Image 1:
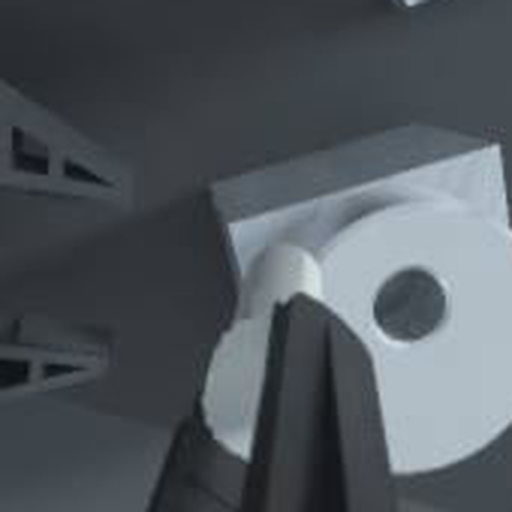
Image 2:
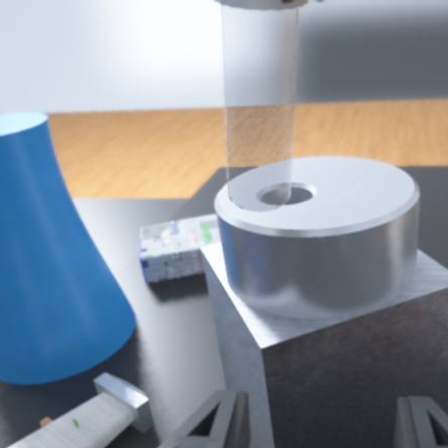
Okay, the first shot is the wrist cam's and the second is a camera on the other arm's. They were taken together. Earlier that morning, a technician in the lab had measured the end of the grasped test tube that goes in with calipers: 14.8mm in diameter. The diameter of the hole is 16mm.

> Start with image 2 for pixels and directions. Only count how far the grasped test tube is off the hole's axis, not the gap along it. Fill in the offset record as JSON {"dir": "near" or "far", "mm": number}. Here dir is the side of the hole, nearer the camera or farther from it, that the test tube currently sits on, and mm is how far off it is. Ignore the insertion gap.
{"dir": "near", "mm": 30}
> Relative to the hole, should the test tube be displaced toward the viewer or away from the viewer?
Away from the viewer
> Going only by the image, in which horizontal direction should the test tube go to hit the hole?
Rightward
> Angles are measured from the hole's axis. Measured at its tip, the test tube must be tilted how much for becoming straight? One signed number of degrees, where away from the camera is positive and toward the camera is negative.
-9.5°
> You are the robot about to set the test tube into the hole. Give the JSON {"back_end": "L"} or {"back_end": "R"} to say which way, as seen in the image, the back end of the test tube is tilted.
{"back_end": "R"}
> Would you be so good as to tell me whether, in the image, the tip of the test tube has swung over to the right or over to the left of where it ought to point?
It has swung 6.2° over to the left.
